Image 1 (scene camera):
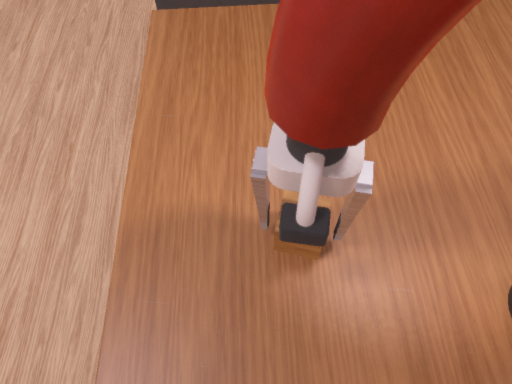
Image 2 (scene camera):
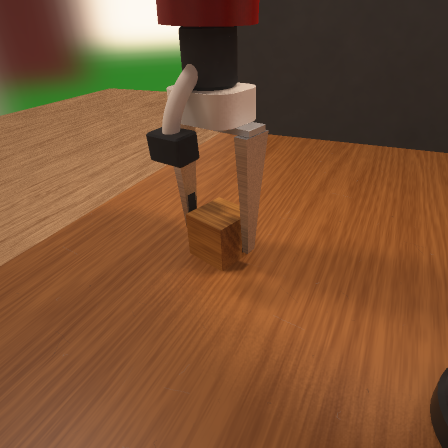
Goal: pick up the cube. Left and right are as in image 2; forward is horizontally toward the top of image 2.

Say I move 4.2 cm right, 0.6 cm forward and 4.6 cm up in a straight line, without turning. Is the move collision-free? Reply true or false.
false
